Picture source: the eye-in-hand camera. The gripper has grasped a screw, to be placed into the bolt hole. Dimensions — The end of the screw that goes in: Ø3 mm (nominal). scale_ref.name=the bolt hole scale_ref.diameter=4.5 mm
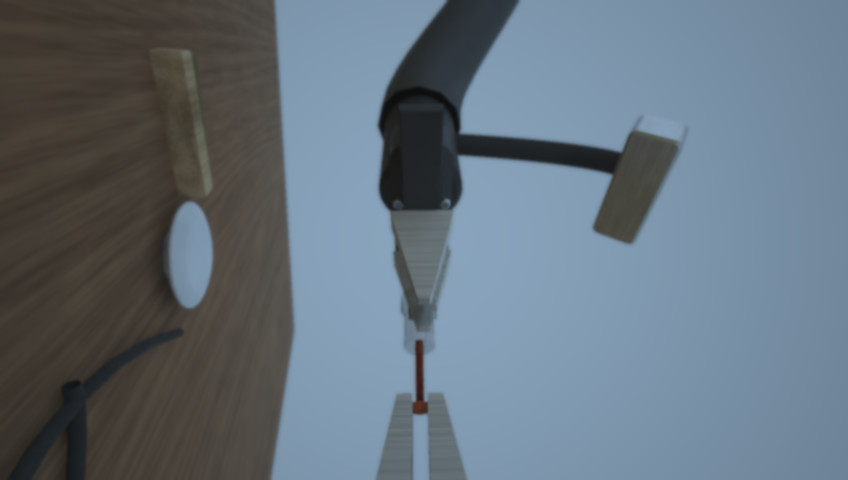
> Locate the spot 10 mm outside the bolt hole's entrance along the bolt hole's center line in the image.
(419, 373)
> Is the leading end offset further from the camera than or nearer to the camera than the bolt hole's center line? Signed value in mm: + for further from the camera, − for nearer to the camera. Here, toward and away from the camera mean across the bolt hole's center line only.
-8.4
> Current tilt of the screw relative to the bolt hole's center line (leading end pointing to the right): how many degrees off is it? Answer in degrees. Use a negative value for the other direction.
0
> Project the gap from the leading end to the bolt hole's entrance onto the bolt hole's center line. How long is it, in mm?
2.5 mm
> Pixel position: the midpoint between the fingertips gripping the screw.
(419, 397)
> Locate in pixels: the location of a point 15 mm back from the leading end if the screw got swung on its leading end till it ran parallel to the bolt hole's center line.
(419, 382)
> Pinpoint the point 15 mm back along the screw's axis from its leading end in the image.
(419, 384)
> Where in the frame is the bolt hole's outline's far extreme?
(419, 351)
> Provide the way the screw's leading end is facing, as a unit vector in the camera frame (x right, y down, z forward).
[-0.02, -0.77, 0.63]
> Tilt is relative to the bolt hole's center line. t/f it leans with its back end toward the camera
false
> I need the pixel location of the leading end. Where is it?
(419, 341)
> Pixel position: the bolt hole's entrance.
(419, 347)
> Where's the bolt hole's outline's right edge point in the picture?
(425, 347)
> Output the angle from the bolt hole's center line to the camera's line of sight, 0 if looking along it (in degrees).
59 deg
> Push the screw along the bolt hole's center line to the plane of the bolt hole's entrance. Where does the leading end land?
(419, 334)
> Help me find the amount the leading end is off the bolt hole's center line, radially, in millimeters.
8.4 mm
